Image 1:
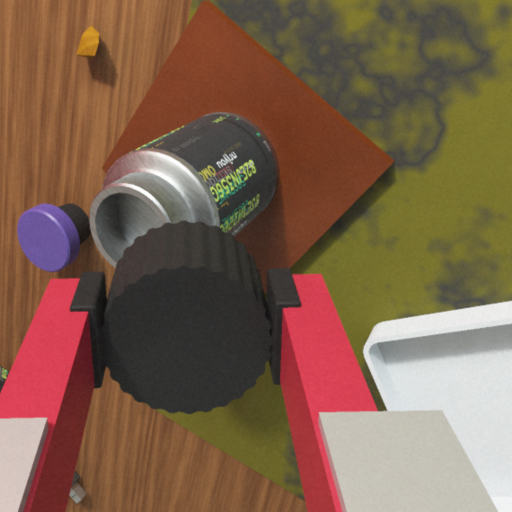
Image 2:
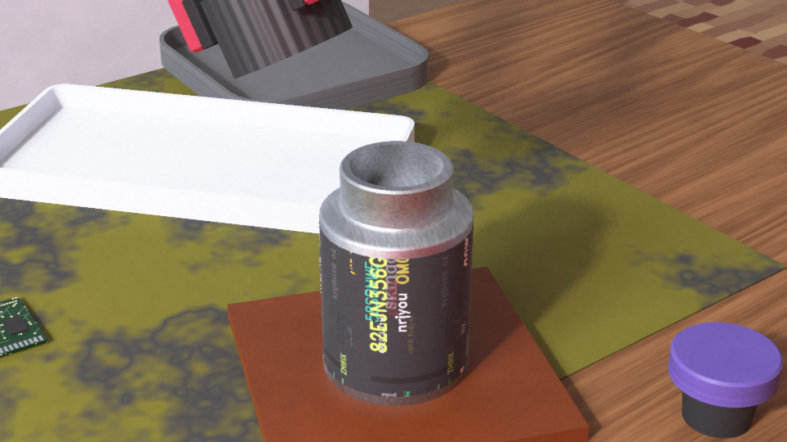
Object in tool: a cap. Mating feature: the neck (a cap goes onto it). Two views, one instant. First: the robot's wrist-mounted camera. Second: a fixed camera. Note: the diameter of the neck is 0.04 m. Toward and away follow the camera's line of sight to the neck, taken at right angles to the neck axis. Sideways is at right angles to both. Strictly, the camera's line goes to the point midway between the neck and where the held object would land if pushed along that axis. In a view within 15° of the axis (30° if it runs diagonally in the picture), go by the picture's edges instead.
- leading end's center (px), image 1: (186, 289)
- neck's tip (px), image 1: (129, 233)
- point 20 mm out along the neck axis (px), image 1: (97, 254)
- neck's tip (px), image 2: (396, 165)
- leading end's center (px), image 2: (293, 52)
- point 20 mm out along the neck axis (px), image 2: (396, 113)
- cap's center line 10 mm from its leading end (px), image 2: (282, 26)
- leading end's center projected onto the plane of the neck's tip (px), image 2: (296, 134)
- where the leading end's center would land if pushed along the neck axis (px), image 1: (232, 246)
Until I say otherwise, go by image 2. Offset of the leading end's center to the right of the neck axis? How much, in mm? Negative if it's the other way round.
-35.4
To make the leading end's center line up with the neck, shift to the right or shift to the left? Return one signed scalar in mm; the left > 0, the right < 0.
-35.4
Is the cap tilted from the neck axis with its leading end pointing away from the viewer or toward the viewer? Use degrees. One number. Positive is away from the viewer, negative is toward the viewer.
-19
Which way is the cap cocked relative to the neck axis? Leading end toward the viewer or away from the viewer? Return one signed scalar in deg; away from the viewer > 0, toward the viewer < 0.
-19
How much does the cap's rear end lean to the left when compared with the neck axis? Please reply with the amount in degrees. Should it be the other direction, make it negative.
22
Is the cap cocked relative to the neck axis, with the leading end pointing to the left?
no
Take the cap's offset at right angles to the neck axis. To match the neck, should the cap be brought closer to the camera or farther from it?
Closer
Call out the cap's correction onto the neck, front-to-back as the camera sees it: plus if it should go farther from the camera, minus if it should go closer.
-25.9 mm
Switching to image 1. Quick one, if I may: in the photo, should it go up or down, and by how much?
Up, 27.0 mm
